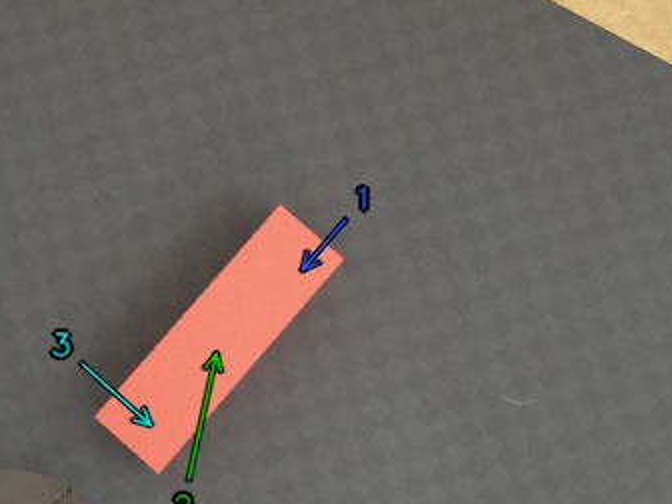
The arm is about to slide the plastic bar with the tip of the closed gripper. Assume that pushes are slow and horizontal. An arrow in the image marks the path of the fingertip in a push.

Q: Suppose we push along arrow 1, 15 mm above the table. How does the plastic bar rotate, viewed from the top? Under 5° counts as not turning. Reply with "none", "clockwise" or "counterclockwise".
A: none
